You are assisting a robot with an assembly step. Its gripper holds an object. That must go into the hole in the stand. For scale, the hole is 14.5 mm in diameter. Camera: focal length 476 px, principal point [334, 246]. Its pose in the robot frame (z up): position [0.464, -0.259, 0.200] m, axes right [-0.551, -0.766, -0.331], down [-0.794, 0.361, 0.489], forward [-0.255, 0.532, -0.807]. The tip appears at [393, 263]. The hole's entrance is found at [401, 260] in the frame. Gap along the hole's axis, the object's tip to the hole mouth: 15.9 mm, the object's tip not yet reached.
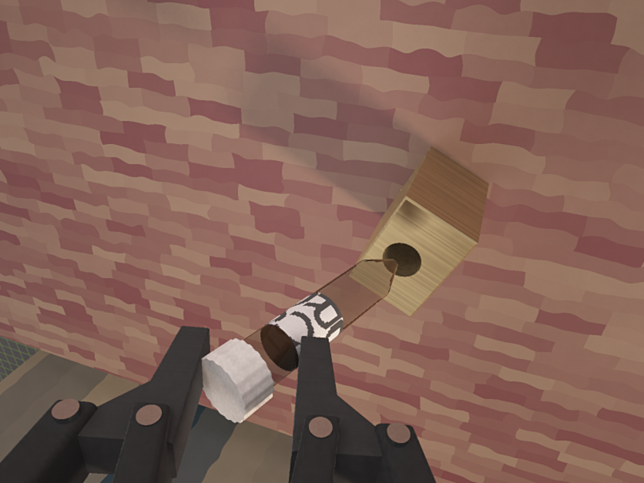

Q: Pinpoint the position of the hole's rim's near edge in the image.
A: [408, 244]
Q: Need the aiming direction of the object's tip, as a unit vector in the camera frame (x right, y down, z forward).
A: [0.63, -0.37, 0.68]
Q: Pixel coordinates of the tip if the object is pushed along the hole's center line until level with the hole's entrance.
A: [403, 240]
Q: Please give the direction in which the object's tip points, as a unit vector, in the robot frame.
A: [-0.22, -0.25, -0.94]
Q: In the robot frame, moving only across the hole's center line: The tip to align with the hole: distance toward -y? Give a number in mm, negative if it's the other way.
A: -4.9
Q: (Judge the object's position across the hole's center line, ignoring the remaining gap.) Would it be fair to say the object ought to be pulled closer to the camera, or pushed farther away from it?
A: pushed
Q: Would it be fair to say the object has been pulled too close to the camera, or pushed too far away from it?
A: pulled
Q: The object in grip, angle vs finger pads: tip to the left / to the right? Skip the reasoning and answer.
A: right
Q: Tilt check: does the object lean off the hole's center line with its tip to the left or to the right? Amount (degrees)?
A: right, 19°
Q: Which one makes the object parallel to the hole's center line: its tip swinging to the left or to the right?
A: left
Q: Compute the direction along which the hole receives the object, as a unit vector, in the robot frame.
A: [0.00, 0.00, -1.00]
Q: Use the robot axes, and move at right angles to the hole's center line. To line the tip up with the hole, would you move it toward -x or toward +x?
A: -x
